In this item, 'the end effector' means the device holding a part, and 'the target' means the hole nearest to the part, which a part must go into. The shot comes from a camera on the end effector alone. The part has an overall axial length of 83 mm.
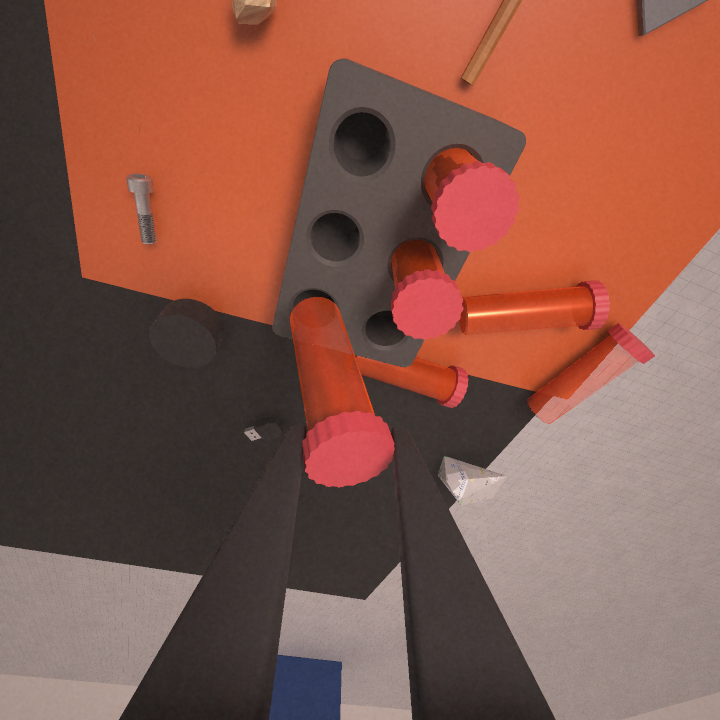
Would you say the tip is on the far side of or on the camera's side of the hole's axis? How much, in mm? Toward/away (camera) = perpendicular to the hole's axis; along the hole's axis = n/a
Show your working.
Tip at (315, 317), hole at (314, 311)
Gap along the axis ≈ 29.6 mm
Pushed straight in, it lands at (320, 288)
Its miss has a component of 23.2 px towards the camera
Scale that way ≈ 1.58 px/mm
Offset = 23.2 / 1.58 = 14.7 mm
=> Camera's side, 14.7 mm

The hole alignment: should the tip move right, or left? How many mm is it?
Left, 1.1 mm

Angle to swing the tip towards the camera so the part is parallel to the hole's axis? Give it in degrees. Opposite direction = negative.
0

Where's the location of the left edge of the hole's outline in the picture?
(292, 306)

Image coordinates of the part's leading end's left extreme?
(292, 316)

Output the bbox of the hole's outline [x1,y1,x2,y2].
[292, 291, 336, 329]

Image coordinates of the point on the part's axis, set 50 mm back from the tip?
(333, 390)

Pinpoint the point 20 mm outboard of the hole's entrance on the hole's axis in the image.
(310, 330)

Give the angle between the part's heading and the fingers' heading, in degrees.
13°

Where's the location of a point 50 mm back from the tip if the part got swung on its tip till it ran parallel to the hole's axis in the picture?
(303, 387)

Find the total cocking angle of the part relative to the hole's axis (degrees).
13°
